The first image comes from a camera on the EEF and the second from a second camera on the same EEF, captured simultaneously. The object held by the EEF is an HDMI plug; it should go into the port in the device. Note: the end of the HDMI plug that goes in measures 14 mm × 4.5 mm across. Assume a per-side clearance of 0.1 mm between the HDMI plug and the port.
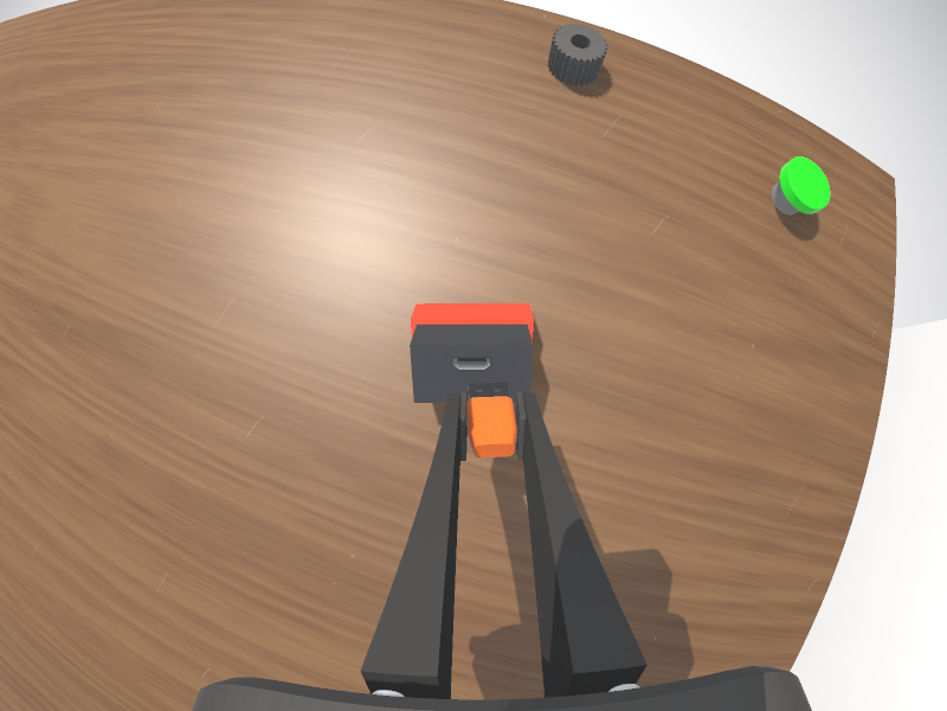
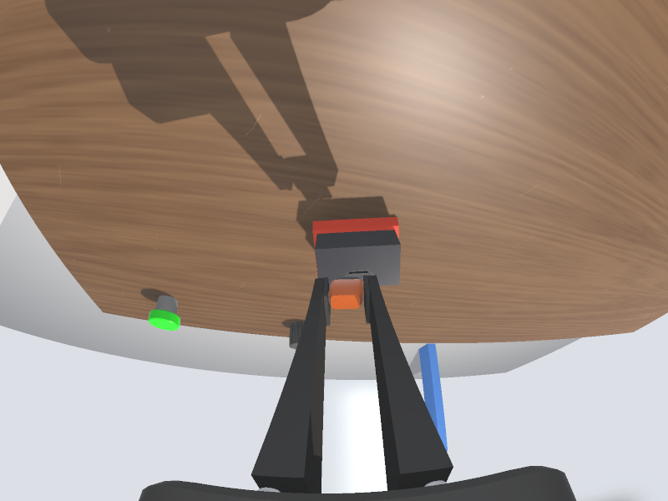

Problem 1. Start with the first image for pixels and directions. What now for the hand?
Tilt the HDMI plug's back end 4° left and 13° to the near side, pivoting on its tip. Move the HDMI plug 5.9 mm left and 3.5 mm to the near side. Then slide it straight in.
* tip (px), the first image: (487, 387)
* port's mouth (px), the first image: (471, 364)
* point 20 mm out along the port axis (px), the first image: (470, 390)
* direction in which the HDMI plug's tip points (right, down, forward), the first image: [-0.06, -0.64, 0.77]
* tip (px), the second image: (348, 281)
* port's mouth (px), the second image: (358, 275)
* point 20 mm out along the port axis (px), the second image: (360, 294)
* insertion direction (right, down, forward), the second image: [0.00, -0.44, 0.90]
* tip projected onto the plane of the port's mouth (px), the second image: (347, 270)
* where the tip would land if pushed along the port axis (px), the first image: (487, 372)

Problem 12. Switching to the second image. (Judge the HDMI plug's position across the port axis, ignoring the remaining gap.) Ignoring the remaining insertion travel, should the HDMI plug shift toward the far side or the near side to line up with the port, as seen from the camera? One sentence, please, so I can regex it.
It should shift toward the far side.

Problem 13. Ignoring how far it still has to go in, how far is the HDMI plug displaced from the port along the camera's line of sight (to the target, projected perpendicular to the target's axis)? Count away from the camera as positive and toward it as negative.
-3.7 mm

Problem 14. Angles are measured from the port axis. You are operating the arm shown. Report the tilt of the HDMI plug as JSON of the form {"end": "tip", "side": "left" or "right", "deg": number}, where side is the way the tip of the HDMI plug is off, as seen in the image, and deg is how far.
{"end": "tip", "side": "right", "deg": 3}

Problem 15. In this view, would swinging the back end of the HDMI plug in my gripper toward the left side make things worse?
Yes
